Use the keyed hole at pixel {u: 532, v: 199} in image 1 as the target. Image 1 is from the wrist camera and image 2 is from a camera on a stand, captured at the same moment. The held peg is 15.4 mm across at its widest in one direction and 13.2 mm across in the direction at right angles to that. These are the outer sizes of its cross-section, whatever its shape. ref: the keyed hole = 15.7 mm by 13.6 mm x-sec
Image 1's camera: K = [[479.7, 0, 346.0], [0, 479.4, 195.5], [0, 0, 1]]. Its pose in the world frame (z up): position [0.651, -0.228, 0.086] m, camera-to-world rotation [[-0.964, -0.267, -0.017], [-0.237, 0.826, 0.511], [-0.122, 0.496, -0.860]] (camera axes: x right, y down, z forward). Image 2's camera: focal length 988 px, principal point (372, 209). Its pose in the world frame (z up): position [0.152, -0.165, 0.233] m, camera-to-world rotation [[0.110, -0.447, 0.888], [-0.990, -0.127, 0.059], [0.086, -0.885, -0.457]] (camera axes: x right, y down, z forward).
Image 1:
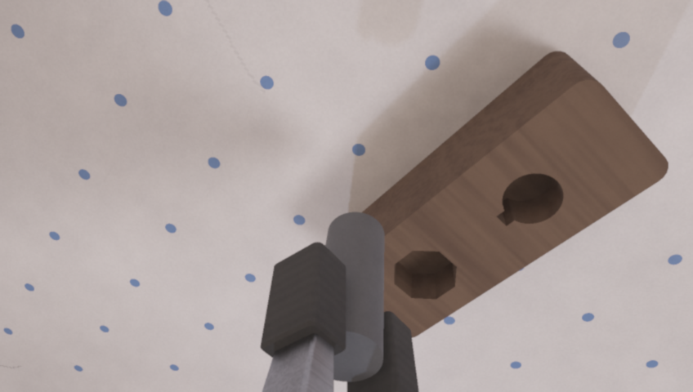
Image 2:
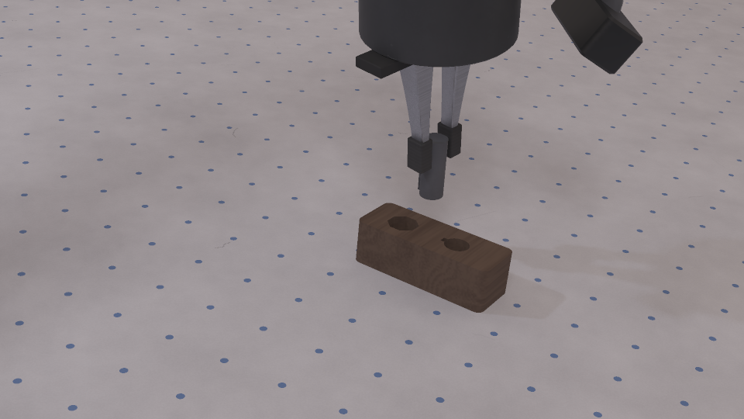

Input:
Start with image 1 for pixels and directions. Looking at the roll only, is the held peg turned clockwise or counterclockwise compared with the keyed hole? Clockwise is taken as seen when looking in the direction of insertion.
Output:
Clockwise
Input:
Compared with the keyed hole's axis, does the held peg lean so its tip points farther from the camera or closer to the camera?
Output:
Closer
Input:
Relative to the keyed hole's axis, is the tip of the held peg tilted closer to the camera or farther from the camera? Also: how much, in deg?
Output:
Closer, 3.3°
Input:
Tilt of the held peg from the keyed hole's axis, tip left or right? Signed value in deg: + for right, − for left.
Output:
-2.3
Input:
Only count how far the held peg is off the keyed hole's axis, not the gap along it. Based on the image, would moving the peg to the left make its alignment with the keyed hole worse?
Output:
Yes
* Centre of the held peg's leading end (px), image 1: (355, 235)
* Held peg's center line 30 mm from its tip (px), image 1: (346, 336)
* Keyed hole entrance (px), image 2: (456, 244)
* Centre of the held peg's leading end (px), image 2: (431, 194)
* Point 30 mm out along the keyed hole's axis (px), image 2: (464, 193)
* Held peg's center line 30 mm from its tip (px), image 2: (435, 145)
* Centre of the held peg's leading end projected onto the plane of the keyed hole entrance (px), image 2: (429, 208)
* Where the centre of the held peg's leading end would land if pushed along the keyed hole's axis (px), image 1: (359, 214)
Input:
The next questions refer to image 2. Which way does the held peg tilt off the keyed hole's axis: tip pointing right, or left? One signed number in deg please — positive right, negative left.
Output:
2.0
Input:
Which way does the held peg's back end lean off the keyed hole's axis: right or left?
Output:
Left
